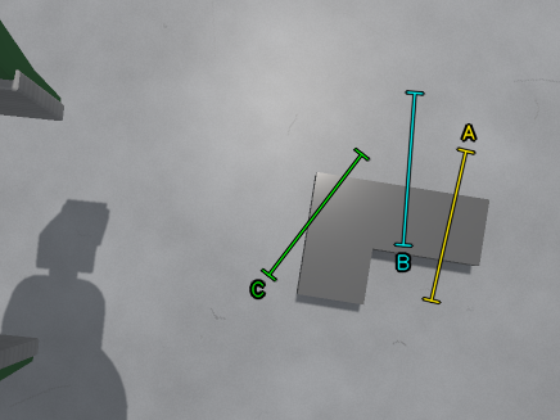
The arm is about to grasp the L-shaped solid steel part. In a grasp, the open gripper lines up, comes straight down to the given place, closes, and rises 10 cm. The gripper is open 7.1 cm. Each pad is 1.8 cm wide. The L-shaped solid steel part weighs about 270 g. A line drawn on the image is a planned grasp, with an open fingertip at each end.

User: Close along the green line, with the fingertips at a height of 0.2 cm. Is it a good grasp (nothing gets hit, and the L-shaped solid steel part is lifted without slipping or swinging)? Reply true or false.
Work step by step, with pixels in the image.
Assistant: Open fingertips: [268, 275] and [361, 154]
Way in: clear.
The fingers overlap it by 0.9 cm from their tips.
They meet a corner or a slope.
That's too steep for friction to hold.
Answer: false
